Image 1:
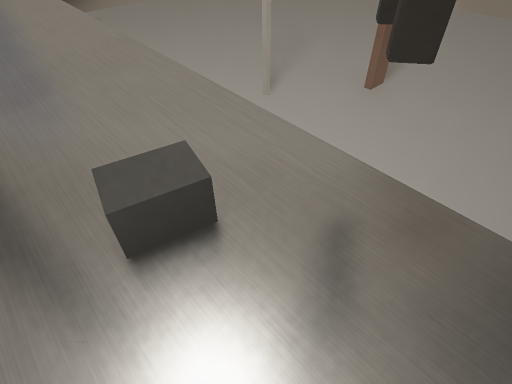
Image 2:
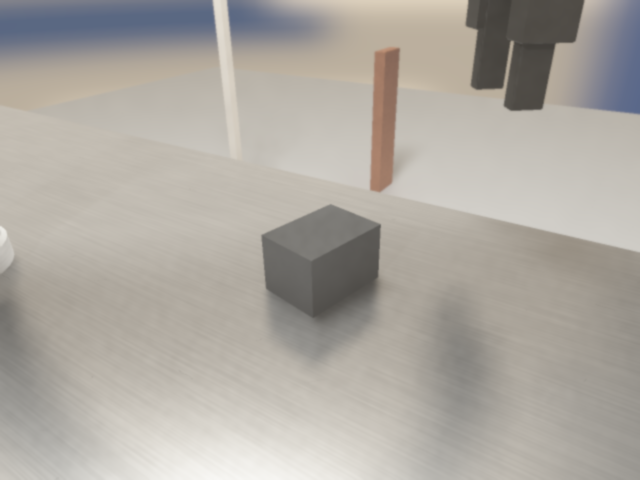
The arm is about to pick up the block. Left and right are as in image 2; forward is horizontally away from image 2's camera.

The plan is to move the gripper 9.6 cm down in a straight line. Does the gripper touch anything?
No
